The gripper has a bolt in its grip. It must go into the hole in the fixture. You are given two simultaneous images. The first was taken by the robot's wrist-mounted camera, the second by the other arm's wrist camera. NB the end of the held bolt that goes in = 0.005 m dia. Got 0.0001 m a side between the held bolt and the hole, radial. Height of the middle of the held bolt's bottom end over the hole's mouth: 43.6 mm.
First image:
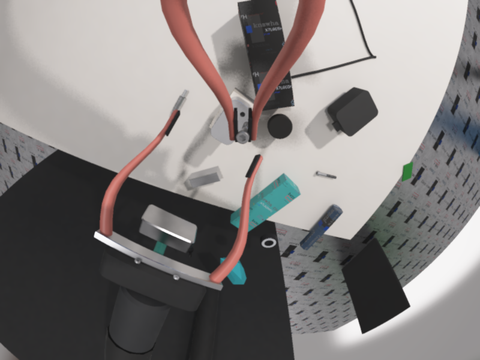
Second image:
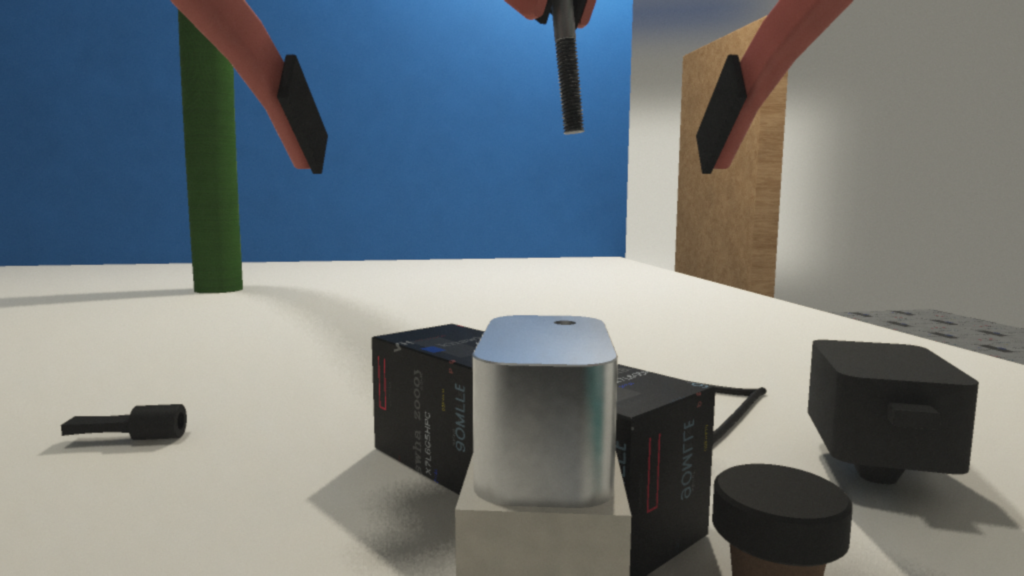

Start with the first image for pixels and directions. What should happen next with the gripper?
Swing the bolt's rear end 5° right and 4° down in the image, pivoting on its leading end. Shift the bolt 0.34 cm left and 0.21 cm down in the image. Then guide it straight in.
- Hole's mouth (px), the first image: (242, 114)
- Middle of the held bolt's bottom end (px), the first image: (246, 124)
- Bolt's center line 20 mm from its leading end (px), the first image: (244, 130)
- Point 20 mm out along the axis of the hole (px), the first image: (242, 119)
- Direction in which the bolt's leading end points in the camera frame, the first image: [0.08, -0.46, 0.89]
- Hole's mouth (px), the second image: (564, 322)
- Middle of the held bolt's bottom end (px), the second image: (574, 132)
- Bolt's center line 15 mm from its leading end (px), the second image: (567, 65)
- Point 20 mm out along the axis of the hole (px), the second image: (566, 236)
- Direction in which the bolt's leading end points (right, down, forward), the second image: [0.11, 0.99, 0.12]
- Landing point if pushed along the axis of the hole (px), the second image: (571, 319)
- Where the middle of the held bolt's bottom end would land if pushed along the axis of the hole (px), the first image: (245, 112)
